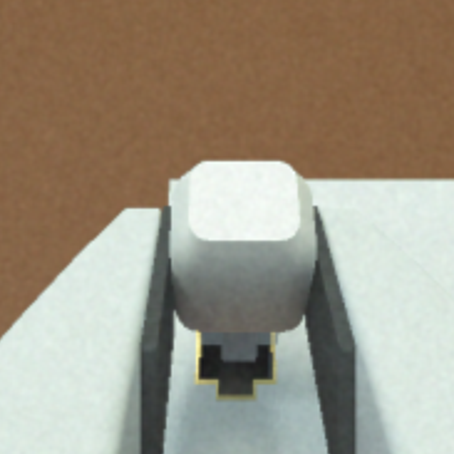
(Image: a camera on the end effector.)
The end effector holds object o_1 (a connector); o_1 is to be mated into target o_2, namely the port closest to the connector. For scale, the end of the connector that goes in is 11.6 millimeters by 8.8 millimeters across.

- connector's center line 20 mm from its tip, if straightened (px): (240, 267)

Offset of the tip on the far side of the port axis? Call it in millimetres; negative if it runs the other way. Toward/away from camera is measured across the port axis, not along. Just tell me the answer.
-0.1
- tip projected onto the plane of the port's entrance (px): (236, 355)
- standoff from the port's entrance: 16.0 mm
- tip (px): (238, 320)
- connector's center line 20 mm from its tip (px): (240, 266)
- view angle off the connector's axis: 18°
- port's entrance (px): (235, 354)

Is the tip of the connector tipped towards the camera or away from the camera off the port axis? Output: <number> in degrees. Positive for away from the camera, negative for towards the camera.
0
